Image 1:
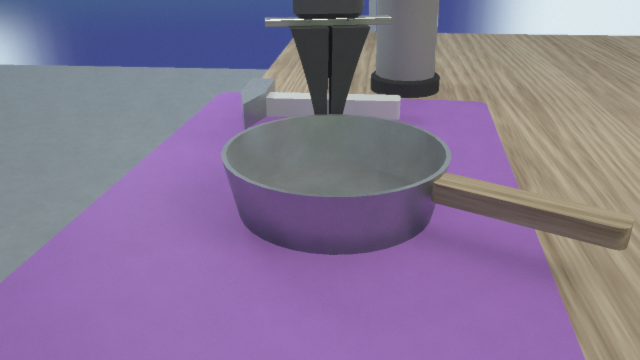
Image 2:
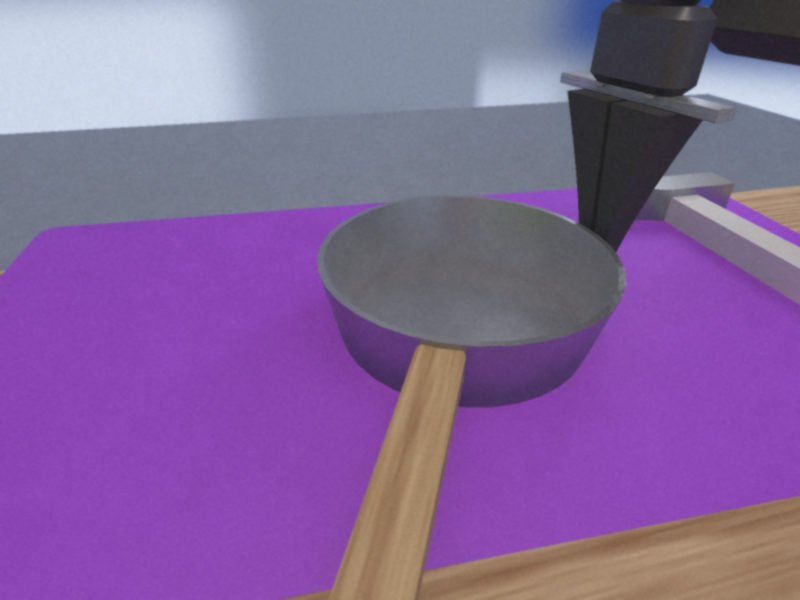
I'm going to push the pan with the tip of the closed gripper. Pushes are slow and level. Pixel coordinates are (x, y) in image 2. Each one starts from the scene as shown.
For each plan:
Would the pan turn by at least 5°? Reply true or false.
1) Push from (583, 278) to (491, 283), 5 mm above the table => true
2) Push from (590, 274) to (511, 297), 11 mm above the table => false
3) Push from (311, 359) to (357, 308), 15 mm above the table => true
